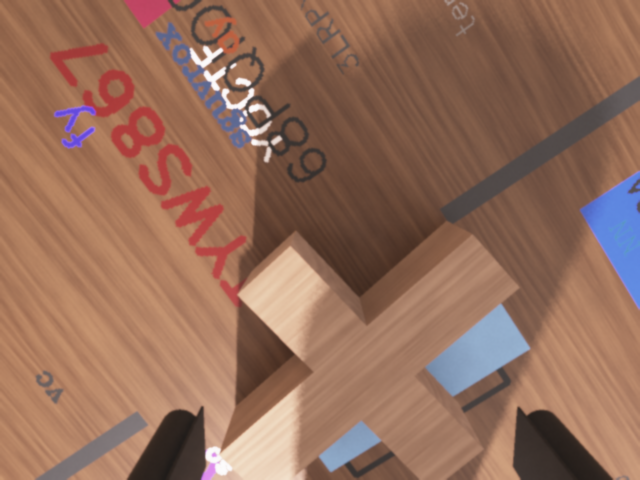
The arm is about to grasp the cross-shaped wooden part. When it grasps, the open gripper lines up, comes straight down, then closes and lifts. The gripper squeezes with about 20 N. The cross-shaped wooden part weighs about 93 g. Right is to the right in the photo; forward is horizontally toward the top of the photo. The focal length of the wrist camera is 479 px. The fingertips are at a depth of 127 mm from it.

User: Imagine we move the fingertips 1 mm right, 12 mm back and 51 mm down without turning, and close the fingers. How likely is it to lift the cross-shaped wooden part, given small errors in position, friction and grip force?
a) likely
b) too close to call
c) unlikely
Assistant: b
